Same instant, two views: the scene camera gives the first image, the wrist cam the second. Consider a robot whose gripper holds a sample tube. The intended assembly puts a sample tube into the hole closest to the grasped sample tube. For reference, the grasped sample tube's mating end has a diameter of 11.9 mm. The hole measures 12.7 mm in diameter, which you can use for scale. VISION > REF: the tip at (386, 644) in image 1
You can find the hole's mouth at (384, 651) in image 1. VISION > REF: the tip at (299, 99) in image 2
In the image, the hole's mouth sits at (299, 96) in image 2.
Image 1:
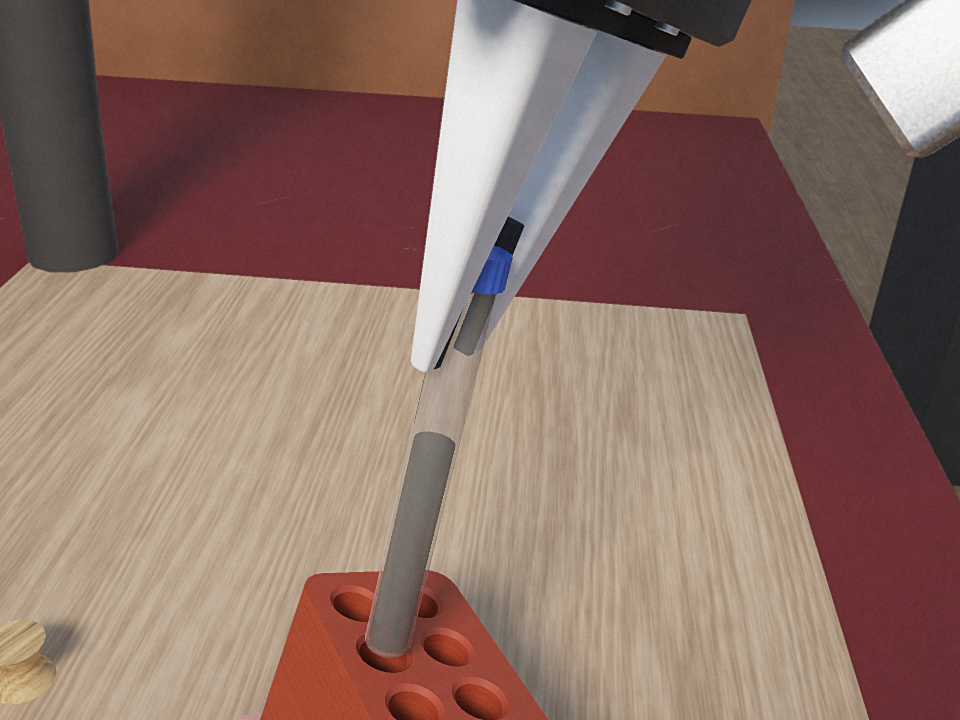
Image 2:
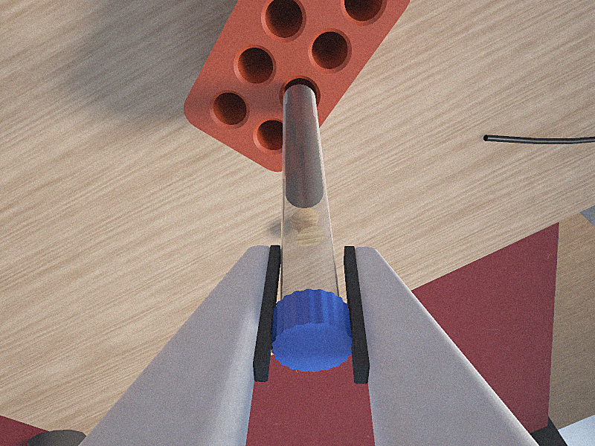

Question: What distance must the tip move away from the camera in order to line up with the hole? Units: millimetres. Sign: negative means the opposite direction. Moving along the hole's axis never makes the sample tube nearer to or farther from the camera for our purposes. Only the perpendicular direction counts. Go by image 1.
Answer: -0.2

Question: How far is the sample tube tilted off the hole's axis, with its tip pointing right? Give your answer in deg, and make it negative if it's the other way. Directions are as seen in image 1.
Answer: 6.1

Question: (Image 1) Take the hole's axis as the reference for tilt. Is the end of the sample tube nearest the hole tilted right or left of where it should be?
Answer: right

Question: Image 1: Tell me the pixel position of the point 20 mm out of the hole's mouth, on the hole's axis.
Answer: (408, 589)

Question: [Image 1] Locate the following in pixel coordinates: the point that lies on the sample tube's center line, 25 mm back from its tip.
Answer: (406, 562)

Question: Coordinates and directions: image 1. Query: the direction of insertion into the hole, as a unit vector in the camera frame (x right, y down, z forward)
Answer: [-0.33, 0.88, 0.35]

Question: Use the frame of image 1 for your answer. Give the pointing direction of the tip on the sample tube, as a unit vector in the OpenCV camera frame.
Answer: [-0.22, 0.91, 0.35]

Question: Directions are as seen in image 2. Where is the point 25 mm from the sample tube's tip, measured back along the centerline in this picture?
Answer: (301, 131)

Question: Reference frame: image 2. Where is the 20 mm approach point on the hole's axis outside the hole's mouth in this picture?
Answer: (298, 115)

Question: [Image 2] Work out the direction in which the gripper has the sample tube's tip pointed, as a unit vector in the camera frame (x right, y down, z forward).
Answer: [-0.02, -0.63, 0.78]

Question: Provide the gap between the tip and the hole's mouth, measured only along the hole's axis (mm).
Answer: 2.3

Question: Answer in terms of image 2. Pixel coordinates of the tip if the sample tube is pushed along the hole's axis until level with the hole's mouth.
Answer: (299, 97)

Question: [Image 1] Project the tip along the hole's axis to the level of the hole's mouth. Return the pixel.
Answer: (384, 651)

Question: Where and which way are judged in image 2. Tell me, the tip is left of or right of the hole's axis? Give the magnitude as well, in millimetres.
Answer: 0.1 mm left

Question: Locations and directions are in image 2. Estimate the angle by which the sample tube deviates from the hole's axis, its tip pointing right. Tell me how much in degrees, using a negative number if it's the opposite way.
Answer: -2.7

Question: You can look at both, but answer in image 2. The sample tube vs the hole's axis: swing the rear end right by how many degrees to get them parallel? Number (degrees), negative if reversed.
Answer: -2.7
